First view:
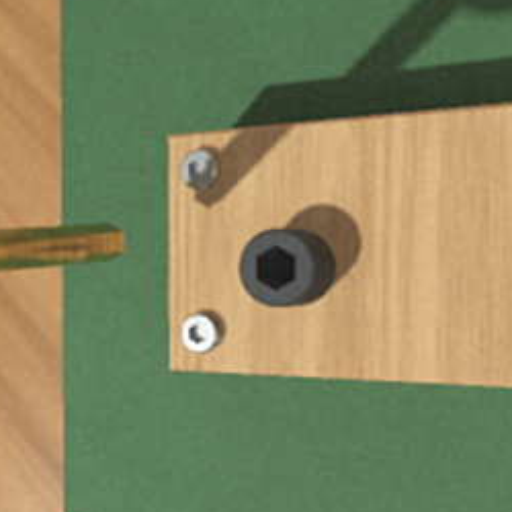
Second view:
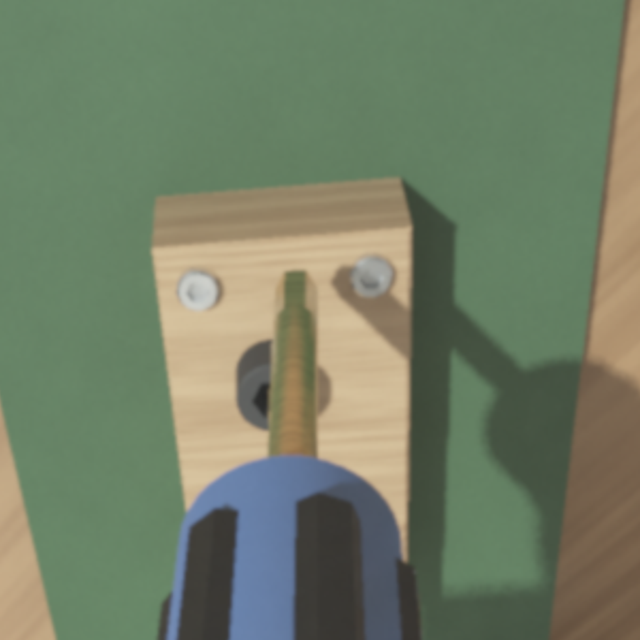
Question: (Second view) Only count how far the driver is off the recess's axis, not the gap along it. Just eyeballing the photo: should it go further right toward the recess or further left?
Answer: It should go further left.

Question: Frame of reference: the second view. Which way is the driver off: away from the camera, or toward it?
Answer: toward

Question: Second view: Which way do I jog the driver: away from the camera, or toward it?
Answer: away

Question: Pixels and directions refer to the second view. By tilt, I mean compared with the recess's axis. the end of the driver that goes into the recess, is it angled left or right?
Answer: right
